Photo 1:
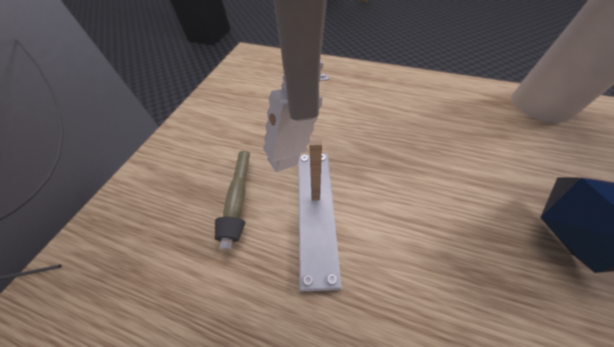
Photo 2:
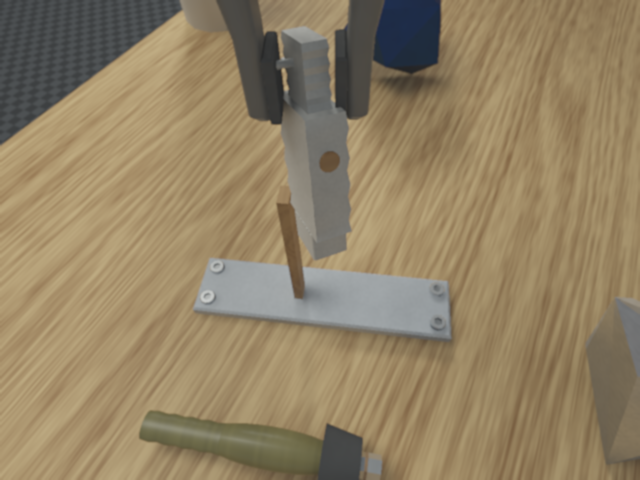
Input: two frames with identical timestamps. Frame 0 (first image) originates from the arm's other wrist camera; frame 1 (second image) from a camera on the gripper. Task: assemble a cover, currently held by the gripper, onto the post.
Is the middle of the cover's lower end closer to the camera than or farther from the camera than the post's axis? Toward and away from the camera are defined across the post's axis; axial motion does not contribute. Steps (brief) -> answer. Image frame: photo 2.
Photo 2: leading end at (321, 242), post at (284, 194)
Photo 1: leading end at (282, 162), post at (315, 142)
Let g be the gap along the axis, d the offset away from photo 2's camera, and s the offset to the right in photo 2
s ≈ 9.1 mm
In photo 2 it looks -14.0 mm out along the axis: 0.66 g + 0.75 d - 0.04 s = -14.0
In photo 1 it looks -16.4 mm across the axis (right is positive): 0.96 d + 0.29 s = -16.4
Solving: g = 1.9 mm, d = -19.8 mm
Answer: closer

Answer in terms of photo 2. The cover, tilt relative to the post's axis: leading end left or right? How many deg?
1 degree right

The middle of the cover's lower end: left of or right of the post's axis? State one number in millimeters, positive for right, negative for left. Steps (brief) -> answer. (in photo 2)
Leading end at (321, 242), post at (284, 194)
Gap along the axis ≈ 2.0 mm
Pushed straight on, it lands at (322, 246)
Its miss has a component of 31.9 px right
Scale that way ≈ 3.52 px/mm
Offset = 31.9 / 3.52 = 9.1 mm
Answer: 9.1

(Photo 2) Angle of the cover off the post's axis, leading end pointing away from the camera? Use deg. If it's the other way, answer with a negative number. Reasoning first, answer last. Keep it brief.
If it were straight, the cover would be seen about 34° from end-on
It's seen about 50° from end-on
Its top leans 50 - 34 = 16° farther from the camera, so its leading end points closer to the camera
Answer: -16

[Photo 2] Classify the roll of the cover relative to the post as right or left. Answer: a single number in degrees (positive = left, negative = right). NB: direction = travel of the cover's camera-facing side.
-31

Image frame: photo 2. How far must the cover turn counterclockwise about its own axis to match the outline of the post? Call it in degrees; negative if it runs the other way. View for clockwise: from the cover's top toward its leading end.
-31

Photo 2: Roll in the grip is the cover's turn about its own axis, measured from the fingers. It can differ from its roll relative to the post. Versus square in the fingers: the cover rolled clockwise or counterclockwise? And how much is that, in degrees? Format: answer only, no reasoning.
24 degrees counterclockwise
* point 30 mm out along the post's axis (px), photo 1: (315, 95)
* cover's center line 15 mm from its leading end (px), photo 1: (287, 140)
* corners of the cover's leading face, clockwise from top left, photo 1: (266, 158), (288, 152), (298, 165), (275, 172)
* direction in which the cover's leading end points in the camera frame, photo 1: [-0.23, 0.61, 0.76]
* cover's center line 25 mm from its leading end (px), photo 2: (314, 158)
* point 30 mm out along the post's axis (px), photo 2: (270, 111)
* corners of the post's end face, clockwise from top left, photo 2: (280, 185), (292, 186), (288, 203), (275, 202)
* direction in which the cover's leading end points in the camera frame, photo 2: [0.07, 0.76, 0.64]
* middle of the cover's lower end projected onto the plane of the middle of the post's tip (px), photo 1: (282, 164)

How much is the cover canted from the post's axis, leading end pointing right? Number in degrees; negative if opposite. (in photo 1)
-15

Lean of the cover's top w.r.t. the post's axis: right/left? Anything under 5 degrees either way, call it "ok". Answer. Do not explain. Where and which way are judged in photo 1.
right
